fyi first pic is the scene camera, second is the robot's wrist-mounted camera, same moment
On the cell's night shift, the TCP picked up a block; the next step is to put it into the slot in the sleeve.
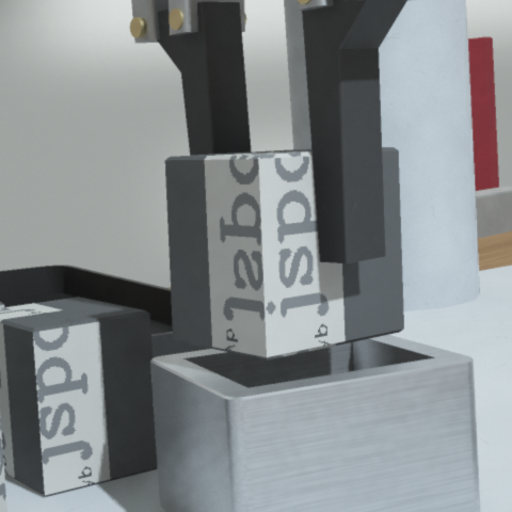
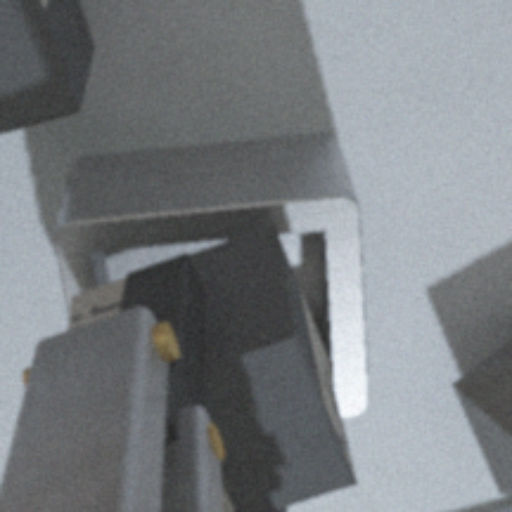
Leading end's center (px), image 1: (288, 337)
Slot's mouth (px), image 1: (305, 358)
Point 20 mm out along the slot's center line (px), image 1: (299, 261)
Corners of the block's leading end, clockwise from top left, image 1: (178, 341), (306, 318), (399, 332), (267, 360)
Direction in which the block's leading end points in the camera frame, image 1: [0.04, 1.00, 0.06]
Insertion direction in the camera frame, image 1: [0.06, 1.00, 0.07]
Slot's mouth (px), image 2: (217, 324)
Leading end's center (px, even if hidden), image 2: (202, 327)
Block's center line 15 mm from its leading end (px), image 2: (205, 371)
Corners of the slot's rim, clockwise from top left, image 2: (91, 253), (325, 230), (335, 391), (117, 411)
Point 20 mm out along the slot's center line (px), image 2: (220, 382)
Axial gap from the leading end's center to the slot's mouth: 4 mm
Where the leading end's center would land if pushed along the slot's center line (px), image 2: (202, 316)
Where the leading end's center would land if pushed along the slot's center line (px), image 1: (290, 358)

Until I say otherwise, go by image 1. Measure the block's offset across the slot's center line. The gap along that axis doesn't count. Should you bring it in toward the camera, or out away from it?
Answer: In toward the camera

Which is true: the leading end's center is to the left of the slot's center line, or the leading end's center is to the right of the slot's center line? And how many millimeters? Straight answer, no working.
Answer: 3 mm left

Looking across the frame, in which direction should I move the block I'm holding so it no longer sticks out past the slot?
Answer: To the right.

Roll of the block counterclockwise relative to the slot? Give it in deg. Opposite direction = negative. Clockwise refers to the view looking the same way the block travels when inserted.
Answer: +15

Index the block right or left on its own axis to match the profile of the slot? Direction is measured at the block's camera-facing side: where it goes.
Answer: Left

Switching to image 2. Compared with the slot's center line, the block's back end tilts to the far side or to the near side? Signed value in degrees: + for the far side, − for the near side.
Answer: 0
